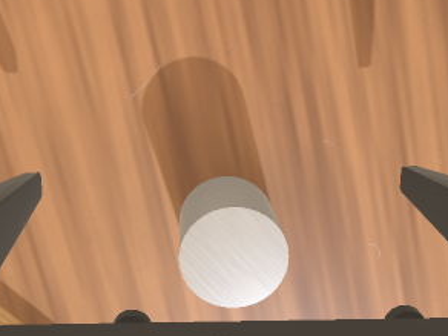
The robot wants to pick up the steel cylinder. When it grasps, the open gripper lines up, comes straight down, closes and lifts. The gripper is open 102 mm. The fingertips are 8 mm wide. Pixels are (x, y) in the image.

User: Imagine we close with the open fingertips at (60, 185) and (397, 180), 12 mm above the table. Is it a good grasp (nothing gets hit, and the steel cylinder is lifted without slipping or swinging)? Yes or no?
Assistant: No
